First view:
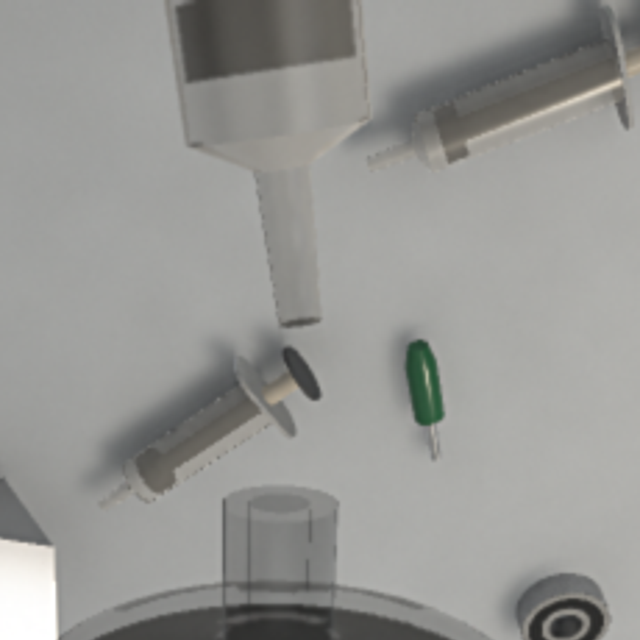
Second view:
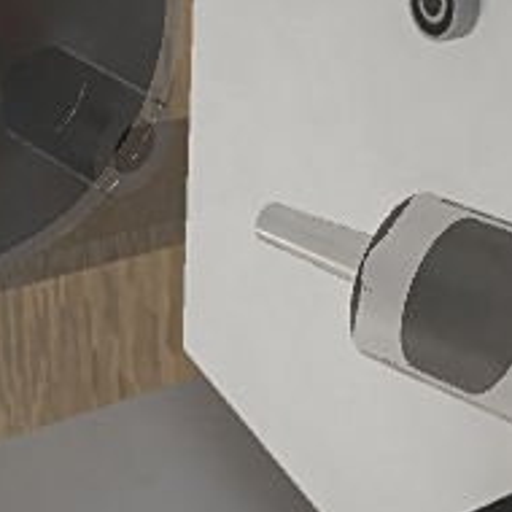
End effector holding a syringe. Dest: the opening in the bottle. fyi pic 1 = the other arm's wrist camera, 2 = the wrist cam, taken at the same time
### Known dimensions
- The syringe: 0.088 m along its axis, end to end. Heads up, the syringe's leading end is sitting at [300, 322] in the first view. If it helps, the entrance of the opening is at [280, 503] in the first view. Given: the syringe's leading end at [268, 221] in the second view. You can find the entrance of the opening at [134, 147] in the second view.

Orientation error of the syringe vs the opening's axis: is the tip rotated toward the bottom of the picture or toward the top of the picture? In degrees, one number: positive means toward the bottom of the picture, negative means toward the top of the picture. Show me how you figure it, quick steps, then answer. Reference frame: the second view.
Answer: Tip at [268, 221]
20 mm back along its center line: [429, 287]
If it were straight, that would be at [425, 312]
The difference has a component of 23.9 px toward the top of the picture
At about 10.56 px/mm, that's 23.9 / 10.56 = 2.3 mm
Its rear end leans asin(2.3 / 20) = 7° that way, so its tip points toward the bottom of the picture
Final answer: 7
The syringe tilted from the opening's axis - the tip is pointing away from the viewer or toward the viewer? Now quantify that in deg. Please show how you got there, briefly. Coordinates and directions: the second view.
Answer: If it were straight, the syringe would be seen about 60° from end-on
It's seen about 55° from end-on
Its rear end leans 60 - 55 = 5° toward the viewer, so its tip points away from the viewer
Final answer: Away, 5°
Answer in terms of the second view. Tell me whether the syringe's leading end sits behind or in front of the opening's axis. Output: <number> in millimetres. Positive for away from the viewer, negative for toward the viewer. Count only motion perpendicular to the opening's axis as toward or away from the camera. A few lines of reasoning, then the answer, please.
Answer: The second view: tip at [268, 221], opening at [134, 147]
The first view: tip at [300, 322], opening at [280, 503]
Let g be the gap along the axis, d the offset away from the second view's camera, and s the offset downward in the second view
s ≈ -0.4 mm
In the second view it looks 15.5 mm out along the axis: 0.8 g + 0.6 d = 15.5
In the first view it looks 1.6 mm across the axis (right is positive): 0.61 d + 0.79 s = 1.6
Solving: g = 17.0 mm, d = 3.1 mm
Final answer: 3.1
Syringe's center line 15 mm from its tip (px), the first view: [280, 154]
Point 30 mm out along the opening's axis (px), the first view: [286, 179]
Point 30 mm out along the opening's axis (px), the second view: [353, 275]
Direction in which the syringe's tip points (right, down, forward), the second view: [-0.80, -0.29, 0.53]
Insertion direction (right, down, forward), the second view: [-0.78, -0.42, 0.46]
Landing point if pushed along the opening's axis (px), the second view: [152, 153]
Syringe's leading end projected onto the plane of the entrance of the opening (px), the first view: [296, 494]
